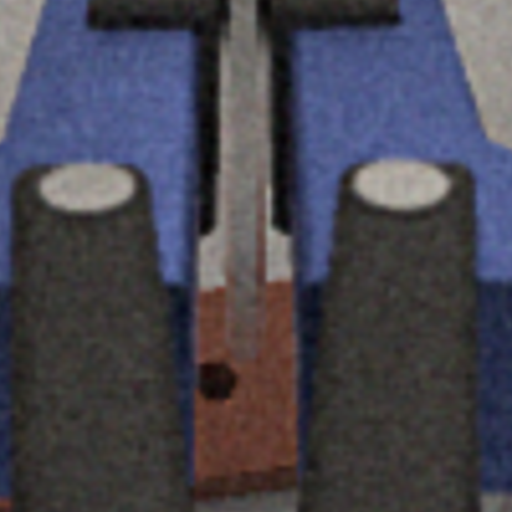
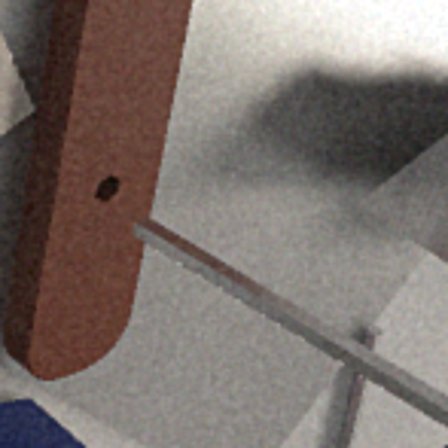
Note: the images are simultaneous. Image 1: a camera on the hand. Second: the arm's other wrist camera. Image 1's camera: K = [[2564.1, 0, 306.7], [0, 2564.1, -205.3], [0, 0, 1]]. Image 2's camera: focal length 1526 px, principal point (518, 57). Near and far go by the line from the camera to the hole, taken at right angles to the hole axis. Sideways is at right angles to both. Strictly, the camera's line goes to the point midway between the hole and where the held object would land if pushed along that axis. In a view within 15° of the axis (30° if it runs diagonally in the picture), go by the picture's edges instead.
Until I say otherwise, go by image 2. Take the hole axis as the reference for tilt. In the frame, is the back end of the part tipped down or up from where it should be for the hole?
up

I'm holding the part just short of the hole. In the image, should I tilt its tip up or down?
Up

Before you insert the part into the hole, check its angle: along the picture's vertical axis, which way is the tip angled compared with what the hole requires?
Down

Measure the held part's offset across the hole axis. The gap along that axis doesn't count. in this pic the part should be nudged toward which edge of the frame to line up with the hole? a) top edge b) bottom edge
a

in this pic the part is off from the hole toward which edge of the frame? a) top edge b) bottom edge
b

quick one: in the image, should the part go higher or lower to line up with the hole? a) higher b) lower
a

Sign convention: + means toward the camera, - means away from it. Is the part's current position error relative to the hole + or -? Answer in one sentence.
The error is -.

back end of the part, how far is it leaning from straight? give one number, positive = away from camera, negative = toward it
-5°

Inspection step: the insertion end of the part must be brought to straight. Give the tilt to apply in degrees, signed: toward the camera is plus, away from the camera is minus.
5°

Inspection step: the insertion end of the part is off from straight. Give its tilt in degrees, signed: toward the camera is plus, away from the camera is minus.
-5°
